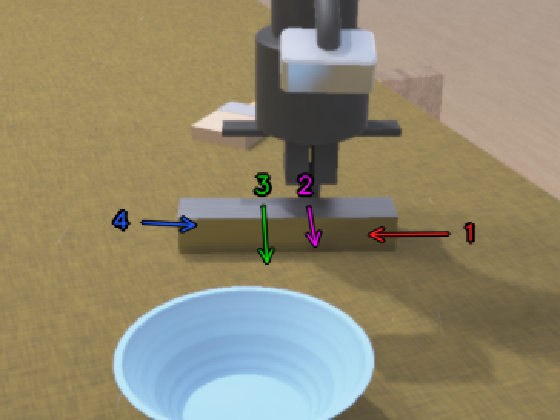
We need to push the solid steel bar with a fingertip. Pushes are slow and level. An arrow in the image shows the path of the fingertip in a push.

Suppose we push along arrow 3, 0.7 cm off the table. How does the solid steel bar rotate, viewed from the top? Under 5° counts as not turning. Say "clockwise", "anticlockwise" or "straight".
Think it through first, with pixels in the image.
The push goes from [263, 206] to [266, 261].
In the image, it goes mostly down.
The center of mass is at [287, 224]. Projected to the push's height, it's at [287, 232].
The push's line passes left of the center of mass.
Pushing down, left of the center of mass, turns it counterclockwise.
Answer: anticlockwise
